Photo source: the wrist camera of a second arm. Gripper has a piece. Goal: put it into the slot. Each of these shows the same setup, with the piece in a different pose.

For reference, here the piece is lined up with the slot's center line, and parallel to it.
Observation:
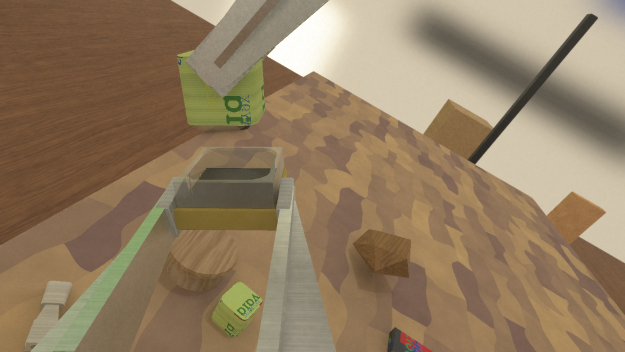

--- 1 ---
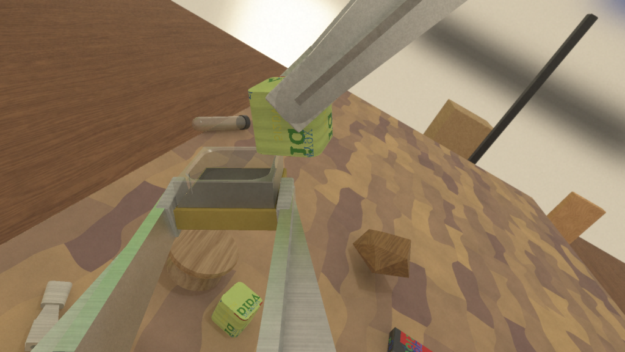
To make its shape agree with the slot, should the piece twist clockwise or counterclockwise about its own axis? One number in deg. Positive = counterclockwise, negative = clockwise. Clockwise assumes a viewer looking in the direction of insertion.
15
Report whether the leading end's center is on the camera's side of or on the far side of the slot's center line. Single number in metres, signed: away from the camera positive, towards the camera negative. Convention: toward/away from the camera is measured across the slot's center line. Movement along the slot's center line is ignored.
-0.006
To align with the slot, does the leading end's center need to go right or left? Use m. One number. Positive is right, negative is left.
-0.030
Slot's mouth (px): (233, 162)

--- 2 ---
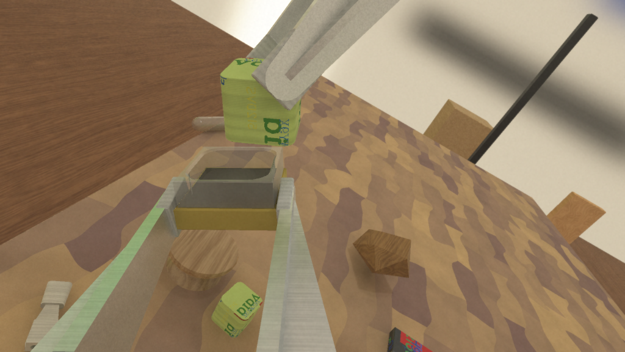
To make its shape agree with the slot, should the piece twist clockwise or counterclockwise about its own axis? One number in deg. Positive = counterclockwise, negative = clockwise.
3
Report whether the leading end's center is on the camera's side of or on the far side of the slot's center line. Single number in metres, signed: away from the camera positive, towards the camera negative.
-0.004
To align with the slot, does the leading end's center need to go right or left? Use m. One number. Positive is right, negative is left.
-0.016
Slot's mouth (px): (233, 162)

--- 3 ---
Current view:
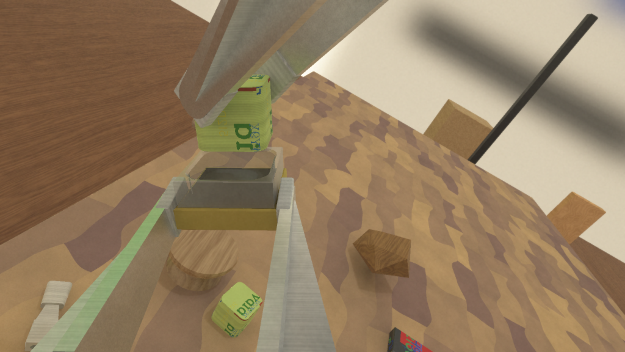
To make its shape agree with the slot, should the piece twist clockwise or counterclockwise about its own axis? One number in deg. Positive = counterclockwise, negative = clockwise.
0
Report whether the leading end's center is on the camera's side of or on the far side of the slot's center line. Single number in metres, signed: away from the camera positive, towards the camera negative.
-0.001
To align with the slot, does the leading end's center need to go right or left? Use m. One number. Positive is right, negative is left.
-0.003
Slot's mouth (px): (233, 162)

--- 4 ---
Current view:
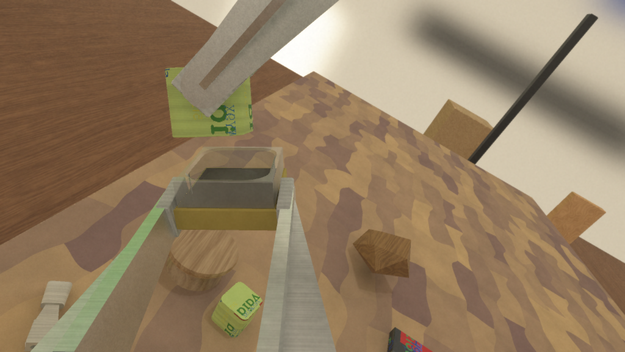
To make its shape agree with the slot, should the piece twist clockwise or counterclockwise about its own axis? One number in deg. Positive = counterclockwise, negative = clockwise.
0
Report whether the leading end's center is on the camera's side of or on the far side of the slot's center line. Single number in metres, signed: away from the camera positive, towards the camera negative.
-0.003
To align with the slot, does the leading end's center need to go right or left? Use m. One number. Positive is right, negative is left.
0.007
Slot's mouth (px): (233, 162)

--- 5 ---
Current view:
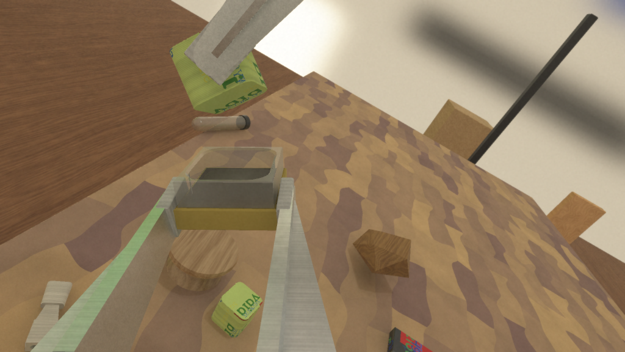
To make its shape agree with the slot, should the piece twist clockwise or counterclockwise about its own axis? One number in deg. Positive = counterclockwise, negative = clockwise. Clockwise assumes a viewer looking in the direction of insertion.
4
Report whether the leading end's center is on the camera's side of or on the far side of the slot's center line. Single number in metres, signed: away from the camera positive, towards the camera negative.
0.009
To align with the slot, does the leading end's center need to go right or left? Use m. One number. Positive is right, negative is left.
-0.003
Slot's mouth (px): (233, 162)

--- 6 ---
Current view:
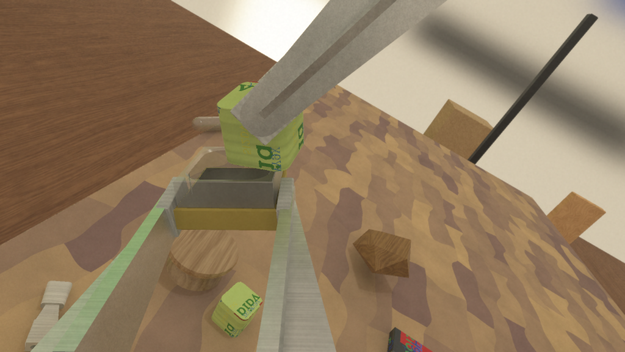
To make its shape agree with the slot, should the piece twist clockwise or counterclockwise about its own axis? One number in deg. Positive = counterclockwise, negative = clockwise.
16
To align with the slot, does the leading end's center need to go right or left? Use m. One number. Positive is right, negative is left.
-0.016
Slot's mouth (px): (233, 162)
